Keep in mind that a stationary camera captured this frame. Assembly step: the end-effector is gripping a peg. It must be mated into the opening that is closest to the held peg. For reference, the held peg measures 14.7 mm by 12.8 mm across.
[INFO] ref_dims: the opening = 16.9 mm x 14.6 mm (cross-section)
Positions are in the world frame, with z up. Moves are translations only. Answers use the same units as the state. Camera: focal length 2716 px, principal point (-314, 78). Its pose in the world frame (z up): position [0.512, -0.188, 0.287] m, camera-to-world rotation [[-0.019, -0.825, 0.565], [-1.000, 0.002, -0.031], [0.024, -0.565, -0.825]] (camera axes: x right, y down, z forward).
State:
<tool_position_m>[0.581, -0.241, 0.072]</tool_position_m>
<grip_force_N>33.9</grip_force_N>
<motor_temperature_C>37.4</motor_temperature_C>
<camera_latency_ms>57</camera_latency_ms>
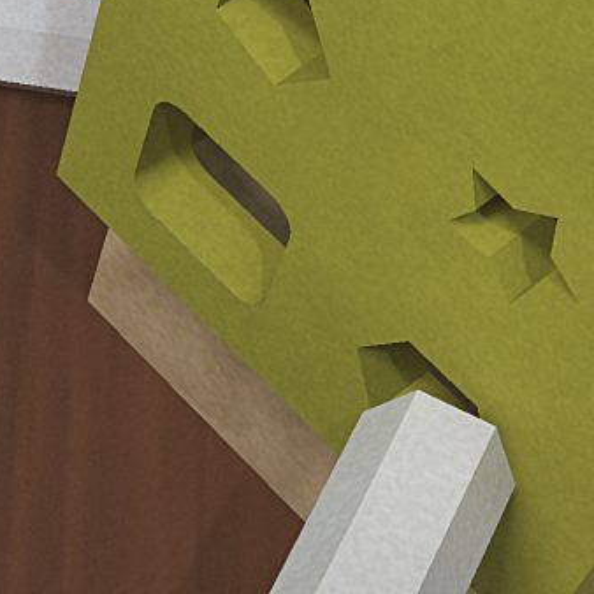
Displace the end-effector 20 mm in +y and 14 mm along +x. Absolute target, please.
[0.595, -0.221, 0.072]
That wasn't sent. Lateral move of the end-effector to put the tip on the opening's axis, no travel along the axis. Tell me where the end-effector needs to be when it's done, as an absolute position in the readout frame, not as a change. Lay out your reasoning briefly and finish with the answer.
Now at [0.581, -0.241, 0.072]
Move by [0.003, 0.002, -0.002]
x: 0.581 + 0.003 = 0.584
y: -0.241 + 0.002 = -0.239
z: 0.072 - 0.002 = 0.070
Answer: [0.584, -0.239, 0.070]
